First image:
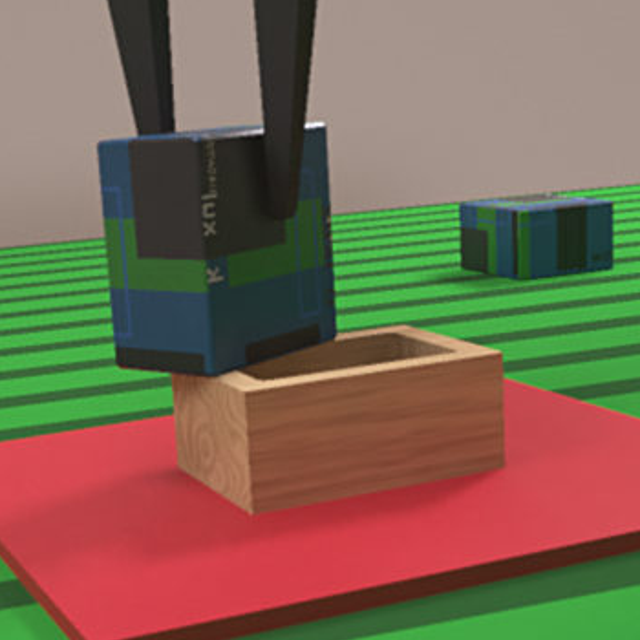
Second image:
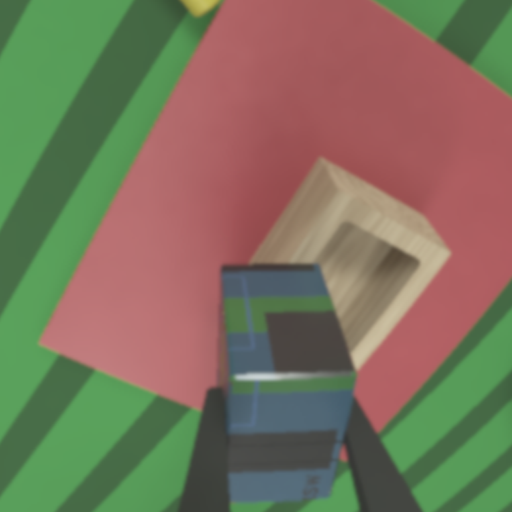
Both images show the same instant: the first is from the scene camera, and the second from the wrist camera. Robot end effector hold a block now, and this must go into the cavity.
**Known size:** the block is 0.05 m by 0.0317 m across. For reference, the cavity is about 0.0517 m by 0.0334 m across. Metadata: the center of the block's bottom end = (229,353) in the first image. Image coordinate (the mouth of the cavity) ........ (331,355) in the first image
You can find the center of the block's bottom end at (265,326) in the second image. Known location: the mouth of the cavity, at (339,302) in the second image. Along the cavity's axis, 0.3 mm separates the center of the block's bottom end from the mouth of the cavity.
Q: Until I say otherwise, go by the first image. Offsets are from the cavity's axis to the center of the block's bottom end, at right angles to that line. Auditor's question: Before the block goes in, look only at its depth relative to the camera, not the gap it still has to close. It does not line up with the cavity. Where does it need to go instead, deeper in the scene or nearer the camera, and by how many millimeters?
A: Nearer the camera, 7.6 mm
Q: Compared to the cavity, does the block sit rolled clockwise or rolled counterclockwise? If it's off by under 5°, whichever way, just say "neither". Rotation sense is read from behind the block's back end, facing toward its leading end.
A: Counterclockwise
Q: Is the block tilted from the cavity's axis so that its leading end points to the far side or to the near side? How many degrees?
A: 0°
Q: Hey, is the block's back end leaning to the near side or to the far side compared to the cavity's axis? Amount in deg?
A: 0°
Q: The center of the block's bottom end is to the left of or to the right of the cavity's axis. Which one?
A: Left
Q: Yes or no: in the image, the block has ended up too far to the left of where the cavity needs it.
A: Yes
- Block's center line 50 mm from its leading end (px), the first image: (215,148)
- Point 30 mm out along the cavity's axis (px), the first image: (325,230)
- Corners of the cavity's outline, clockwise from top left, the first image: (206,358), (392,331), (461,351), (261,381)
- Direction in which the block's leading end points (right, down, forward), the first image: [0.07, 0.97, 0.23]
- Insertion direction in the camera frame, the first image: [0.07, 0.97, 0.23]
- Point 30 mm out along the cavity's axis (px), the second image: (361,359)
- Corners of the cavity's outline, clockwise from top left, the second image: (344,218), (423,261), (335,372), (256,339)
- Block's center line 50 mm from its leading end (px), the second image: (284,435)
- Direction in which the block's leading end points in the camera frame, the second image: [0.00, -0.41, 0.91]
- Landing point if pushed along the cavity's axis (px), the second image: (265,326)
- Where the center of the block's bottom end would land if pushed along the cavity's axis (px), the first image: (229,355)
